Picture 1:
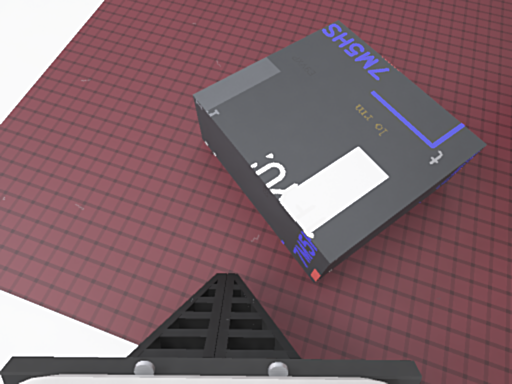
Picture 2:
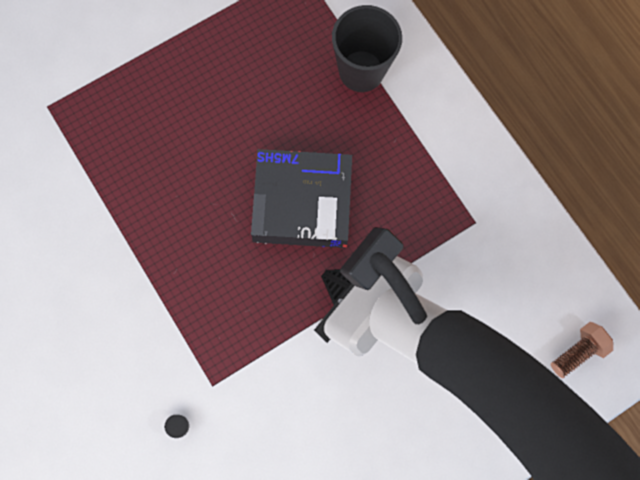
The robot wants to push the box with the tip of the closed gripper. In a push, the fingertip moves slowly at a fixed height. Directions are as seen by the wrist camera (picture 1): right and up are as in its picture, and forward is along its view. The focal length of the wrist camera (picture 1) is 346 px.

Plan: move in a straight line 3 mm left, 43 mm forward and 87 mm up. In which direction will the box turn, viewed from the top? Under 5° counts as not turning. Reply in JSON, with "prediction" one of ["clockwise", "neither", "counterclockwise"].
{"prediction": "clockwise"}
